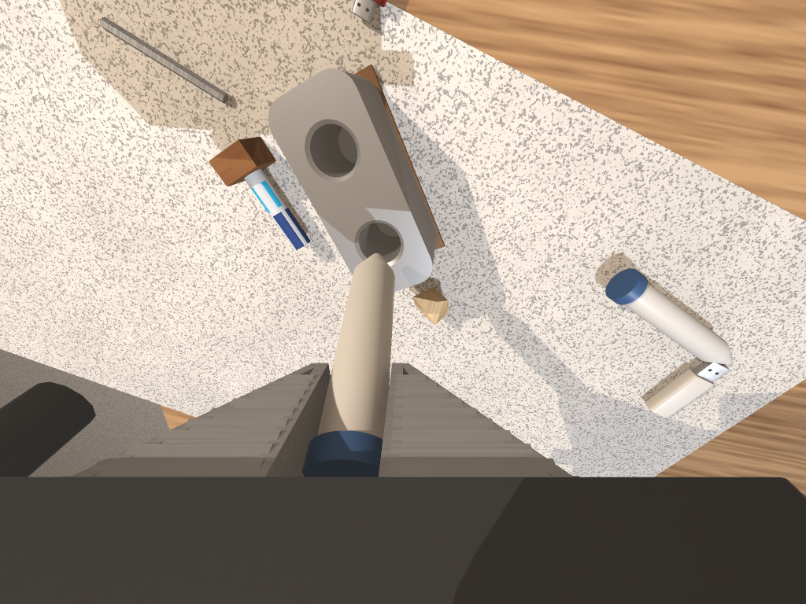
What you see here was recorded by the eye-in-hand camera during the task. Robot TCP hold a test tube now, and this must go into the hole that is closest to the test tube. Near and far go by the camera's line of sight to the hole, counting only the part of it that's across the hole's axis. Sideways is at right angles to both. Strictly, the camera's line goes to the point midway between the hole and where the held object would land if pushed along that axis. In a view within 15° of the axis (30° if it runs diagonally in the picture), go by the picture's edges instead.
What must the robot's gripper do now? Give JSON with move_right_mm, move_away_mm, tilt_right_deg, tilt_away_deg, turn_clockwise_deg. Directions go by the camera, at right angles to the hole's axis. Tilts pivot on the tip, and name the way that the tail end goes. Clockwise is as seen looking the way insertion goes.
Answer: {"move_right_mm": -1.6, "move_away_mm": -0.6, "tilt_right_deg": -11, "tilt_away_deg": -6, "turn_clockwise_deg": 0}
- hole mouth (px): (379, 244)
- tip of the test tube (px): (376, 257)
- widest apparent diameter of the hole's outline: 44 px
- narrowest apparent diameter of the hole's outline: 39 px
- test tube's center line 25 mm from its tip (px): (371, 296)
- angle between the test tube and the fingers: 11 deg
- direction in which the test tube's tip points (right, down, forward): [0.00, -0.66, 0.75]
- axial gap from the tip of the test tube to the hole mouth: 10 mm
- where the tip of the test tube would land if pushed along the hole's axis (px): (381, 247)
